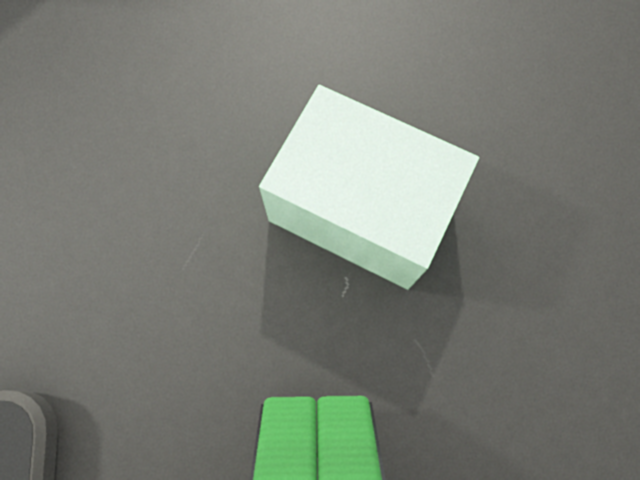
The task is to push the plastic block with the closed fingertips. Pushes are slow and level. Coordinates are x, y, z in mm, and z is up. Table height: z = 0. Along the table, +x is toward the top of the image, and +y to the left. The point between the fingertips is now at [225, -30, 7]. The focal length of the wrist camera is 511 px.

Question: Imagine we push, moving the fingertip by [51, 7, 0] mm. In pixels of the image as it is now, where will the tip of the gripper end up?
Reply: [289, 200]

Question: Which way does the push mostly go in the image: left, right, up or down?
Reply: up

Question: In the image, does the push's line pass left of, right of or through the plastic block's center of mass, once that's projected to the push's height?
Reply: Left of it

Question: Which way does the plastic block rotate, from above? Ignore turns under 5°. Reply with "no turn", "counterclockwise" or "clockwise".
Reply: clockwise

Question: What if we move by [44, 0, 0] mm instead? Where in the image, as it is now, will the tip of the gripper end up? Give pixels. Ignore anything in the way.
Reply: [317, 227]

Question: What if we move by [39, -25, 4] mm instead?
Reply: [425, 242]

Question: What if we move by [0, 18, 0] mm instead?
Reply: [234, 423]
